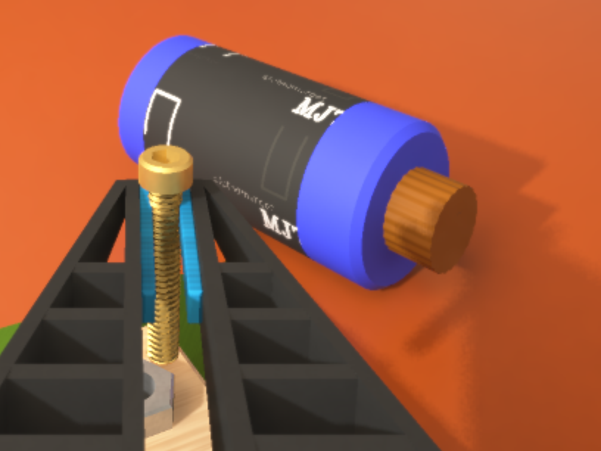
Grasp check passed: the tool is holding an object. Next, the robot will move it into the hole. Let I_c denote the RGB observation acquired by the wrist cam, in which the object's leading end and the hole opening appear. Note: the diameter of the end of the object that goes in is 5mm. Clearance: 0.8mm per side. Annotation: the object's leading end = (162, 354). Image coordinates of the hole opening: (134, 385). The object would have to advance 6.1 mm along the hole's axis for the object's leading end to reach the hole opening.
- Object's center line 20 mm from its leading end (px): (164, 236)
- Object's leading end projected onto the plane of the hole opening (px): (162, 388)
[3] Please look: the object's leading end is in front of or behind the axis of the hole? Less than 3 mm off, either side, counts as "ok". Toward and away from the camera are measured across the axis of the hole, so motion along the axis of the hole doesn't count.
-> ok
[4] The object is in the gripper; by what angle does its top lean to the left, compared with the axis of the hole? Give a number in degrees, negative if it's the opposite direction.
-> -0.7
